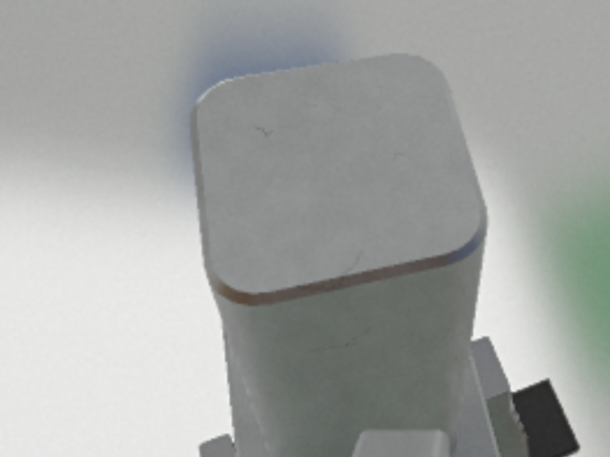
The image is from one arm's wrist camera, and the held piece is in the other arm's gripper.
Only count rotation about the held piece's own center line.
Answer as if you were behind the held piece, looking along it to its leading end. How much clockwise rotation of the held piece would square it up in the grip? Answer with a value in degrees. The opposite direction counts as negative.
+7
